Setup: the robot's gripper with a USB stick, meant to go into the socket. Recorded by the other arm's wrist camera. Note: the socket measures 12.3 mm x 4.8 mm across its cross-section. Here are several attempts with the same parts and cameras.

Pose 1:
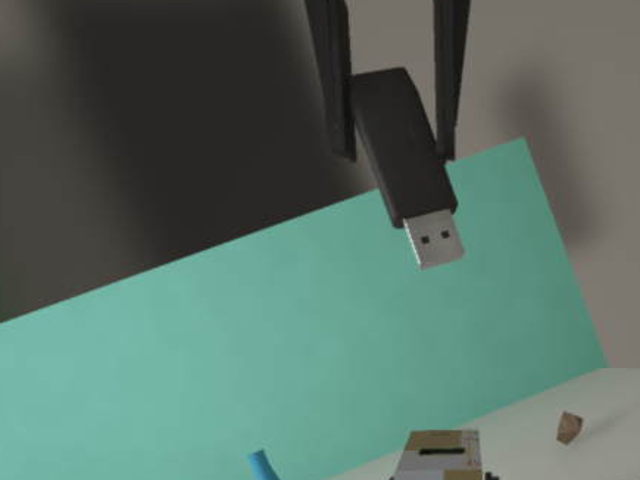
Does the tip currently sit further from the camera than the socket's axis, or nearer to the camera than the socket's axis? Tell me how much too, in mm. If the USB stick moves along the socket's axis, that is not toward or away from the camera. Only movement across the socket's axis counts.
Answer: 1.9 mm further
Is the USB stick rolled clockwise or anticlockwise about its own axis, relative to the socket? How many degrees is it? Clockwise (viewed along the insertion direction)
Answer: 11° anticlockwise
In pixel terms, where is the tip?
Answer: (442, 262)
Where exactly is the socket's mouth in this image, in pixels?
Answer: (442, 451)

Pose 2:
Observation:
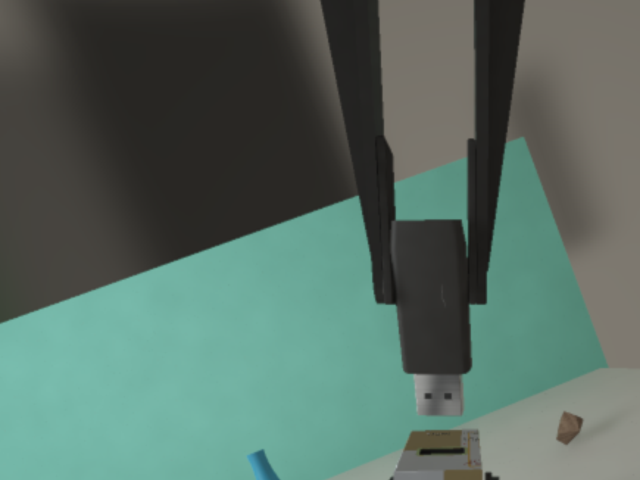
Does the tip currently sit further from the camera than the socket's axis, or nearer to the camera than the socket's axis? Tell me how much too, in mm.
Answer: 0.0 mm
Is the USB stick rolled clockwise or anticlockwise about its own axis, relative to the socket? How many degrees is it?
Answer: 9° clockwise
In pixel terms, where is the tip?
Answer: (441, 412)
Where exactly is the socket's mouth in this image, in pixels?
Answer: (442, 451)

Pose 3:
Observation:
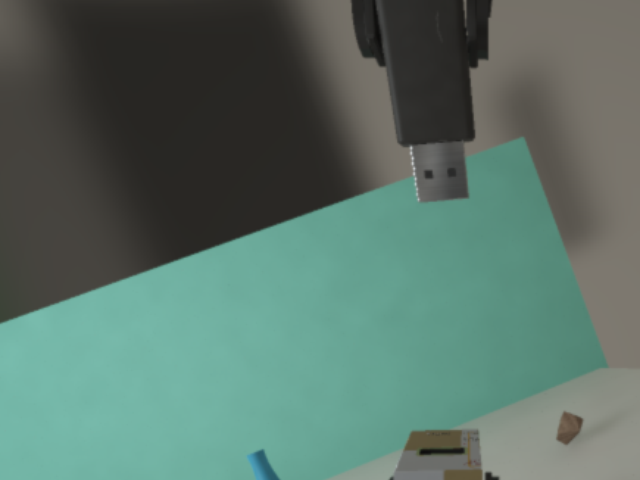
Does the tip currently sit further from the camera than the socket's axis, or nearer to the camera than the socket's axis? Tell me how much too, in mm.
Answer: 2.4 mm nearer
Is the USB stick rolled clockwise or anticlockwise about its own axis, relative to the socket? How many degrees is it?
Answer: 3° clockwise
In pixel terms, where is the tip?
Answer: (444, 200)
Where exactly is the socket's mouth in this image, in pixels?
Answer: (442, 451)

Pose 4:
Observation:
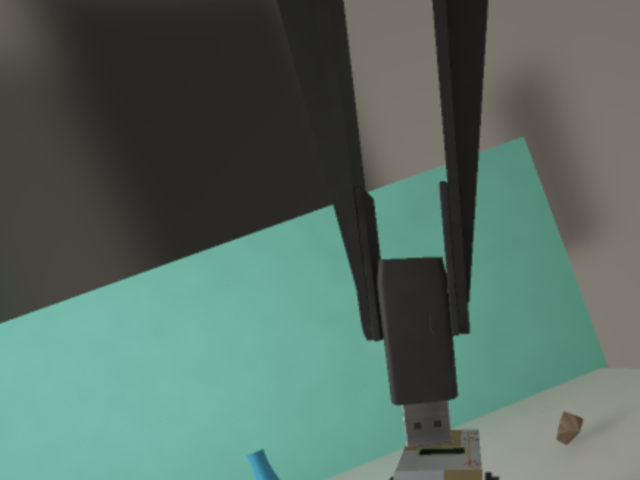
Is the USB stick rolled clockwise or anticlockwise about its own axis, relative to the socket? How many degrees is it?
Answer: 6° anticlockwise
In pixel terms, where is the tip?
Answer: (429, 442)
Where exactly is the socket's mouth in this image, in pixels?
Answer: (442, 451)

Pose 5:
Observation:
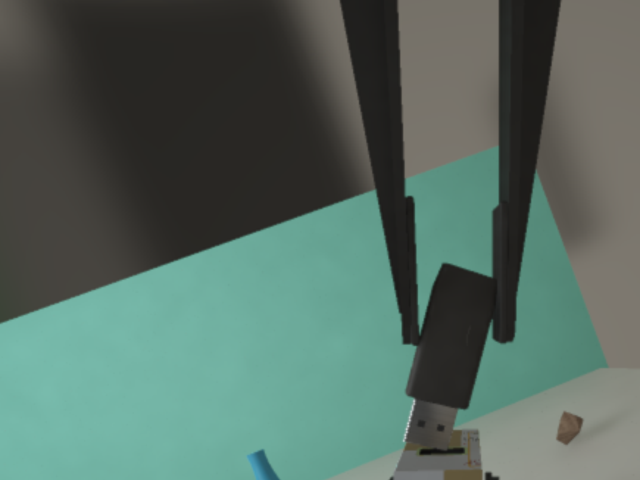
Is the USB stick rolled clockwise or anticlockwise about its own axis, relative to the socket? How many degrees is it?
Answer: 8° anticlockwise
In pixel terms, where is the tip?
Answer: (425, 444)
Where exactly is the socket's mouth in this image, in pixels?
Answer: (442, 451)

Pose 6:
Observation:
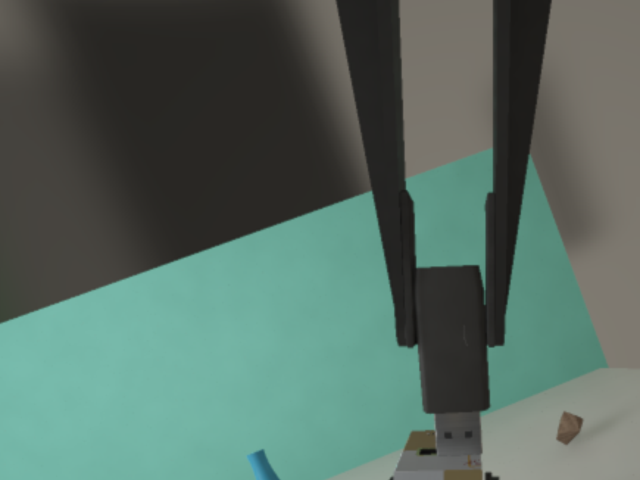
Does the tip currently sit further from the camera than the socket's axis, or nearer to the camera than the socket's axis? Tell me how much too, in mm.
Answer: 2.7 mm nearer
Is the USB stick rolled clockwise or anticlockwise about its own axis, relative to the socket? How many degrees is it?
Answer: 2° clockwise
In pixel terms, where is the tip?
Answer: (460, 452)
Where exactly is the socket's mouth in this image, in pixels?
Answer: (442, 451)
